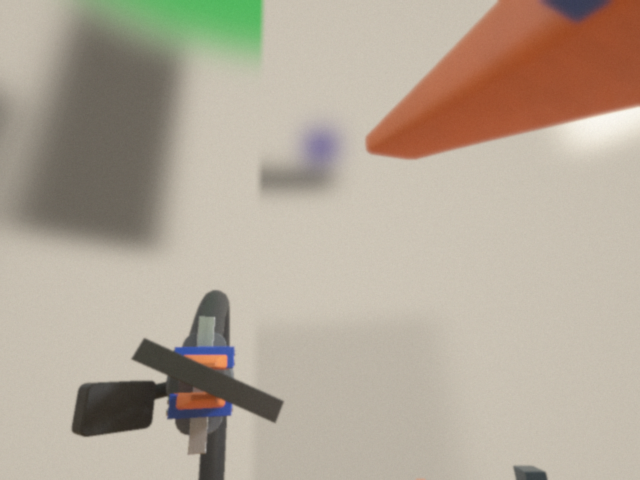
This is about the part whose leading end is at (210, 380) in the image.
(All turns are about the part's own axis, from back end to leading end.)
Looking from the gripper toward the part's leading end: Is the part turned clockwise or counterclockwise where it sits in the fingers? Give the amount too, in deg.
counterclockwise, 24°

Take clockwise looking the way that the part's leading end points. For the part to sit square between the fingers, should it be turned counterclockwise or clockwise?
clockwise
